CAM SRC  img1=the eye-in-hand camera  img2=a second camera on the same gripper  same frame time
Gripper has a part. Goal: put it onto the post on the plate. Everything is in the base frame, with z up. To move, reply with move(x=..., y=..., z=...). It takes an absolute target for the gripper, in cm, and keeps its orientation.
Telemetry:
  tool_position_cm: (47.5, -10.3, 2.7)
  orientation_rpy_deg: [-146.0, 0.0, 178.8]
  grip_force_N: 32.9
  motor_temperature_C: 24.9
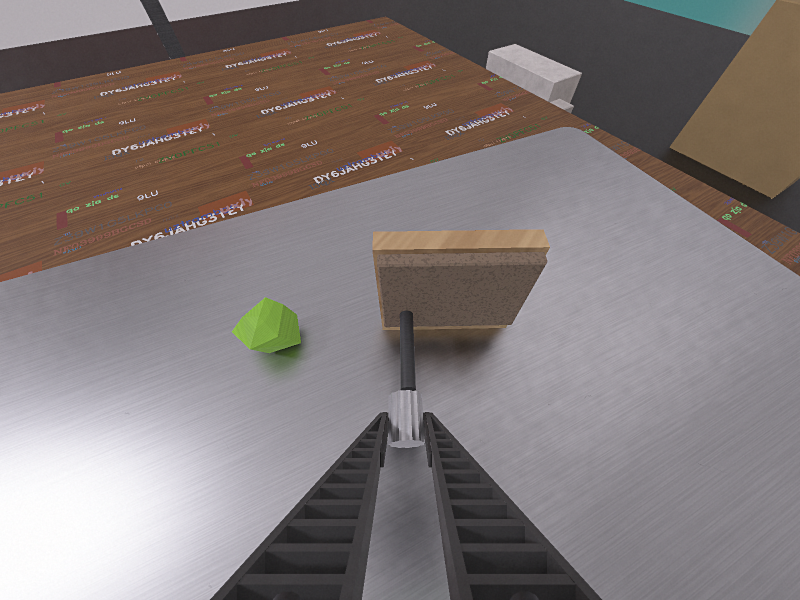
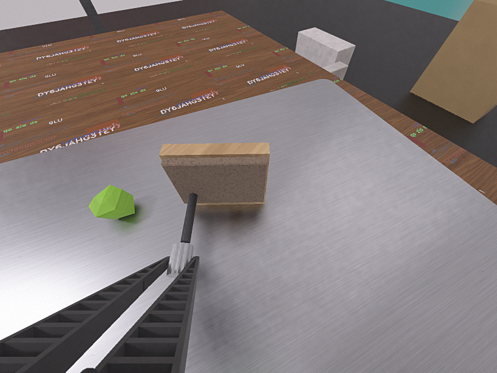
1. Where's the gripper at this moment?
(47.5, -10.3, 2.7)
